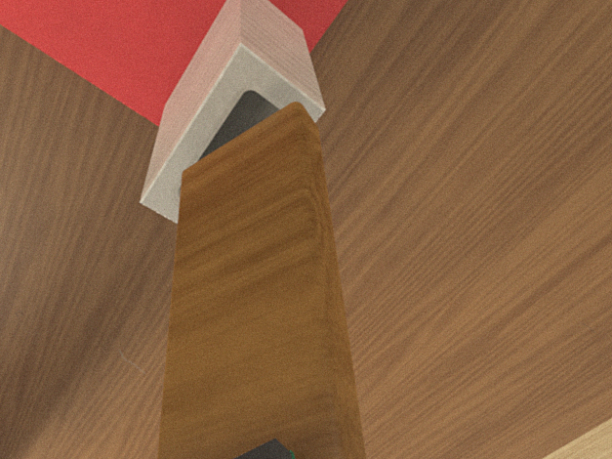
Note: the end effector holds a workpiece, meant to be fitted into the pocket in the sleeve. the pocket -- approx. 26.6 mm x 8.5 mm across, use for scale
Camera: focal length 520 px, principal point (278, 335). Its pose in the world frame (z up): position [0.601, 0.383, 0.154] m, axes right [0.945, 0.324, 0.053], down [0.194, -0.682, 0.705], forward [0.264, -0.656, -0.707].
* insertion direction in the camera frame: [-0.05, -0.71, 0.71]
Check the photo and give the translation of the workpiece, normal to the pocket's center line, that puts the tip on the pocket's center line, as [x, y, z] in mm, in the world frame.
[-2.3, -6.0, 0.0]
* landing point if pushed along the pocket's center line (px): (247, 134)
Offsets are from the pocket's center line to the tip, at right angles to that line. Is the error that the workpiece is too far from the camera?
No
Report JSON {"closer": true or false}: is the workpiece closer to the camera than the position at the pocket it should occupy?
{"closer": true}
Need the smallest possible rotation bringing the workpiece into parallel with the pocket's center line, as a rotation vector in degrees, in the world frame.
[-11, -3, 0]
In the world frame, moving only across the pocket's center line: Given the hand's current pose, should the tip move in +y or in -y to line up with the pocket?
-y
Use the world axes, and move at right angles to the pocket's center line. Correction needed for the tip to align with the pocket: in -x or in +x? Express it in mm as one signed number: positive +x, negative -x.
-2.3
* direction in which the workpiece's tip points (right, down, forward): [-0.05, -0.83, 0.55]
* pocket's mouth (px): (227, 159)
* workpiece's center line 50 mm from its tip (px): (253, 404)
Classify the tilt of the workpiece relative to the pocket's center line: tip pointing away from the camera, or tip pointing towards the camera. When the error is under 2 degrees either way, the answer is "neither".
towards
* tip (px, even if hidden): (247, 151)
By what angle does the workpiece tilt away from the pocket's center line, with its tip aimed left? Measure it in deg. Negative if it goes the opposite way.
+0.4
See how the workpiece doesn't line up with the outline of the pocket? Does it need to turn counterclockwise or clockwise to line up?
counterclockwise
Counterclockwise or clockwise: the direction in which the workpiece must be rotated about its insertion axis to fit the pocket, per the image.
counterclockwise
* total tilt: 11.3 degrees
